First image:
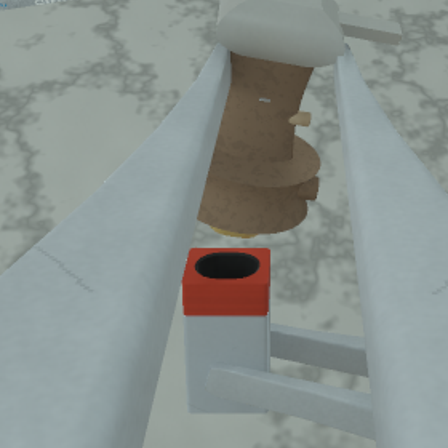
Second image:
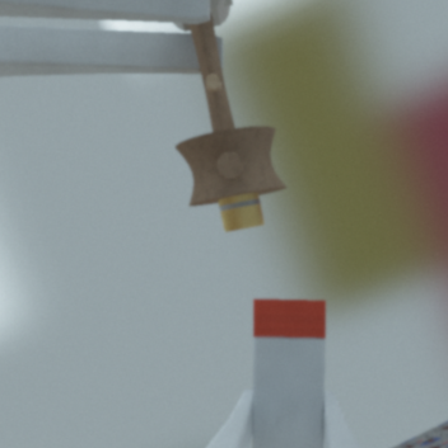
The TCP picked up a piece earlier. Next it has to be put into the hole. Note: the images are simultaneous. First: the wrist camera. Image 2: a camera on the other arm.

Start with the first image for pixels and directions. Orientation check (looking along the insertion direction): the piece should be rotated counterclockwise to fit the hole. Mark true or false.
False
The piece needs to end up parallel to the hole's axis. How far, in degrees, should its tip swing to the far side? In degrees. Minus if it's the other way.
-13
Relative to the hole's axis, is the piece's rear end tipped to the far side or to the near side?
near side
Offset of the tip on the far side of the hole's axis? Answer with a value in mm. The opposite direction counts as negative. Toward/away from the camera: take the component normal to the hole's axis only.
-8.3
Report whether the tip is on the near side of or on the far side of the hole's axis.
near side
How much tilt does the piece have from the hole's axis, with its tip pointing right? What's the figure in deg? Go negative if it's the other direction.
-11
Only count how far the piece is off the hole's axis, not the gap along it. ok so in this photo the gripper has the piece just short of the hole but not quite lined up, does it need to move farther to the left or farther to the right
farther to the left
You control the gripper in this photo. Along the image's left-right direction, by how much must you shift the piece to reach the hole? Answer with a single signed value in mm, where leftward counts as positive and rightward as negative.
+1.5 mm
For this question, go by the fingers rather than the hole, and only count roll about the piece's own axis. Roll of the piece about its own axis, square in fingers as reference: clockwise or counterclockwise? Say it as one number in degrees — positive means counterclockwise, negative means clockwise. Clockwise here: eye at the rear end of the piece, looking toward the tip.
1
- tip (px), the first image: (235, 223)
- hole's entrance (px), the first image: (227, 265)
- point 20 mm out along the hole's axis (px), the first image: (225, 163)
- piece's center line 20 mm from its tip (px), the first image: (257, 125)
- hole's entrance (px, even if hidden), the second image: (290, 303)
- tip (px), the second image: (244, 228)
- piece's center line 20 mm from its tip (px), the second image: (219, 107)
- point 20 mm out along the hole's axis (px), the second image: (292, 191)
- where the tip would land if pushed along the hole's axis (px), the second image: (244, 301)
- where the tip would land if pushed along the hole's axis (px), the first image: (236, 290)
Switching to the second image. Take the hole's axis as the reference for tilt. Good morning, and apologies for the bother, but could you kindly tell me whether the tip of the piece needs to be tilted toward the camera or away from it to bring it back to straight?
Toward
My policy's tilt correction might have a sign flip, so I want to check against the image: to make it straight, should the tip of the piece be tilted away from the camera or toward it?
The tip should be tilted toward the camera.
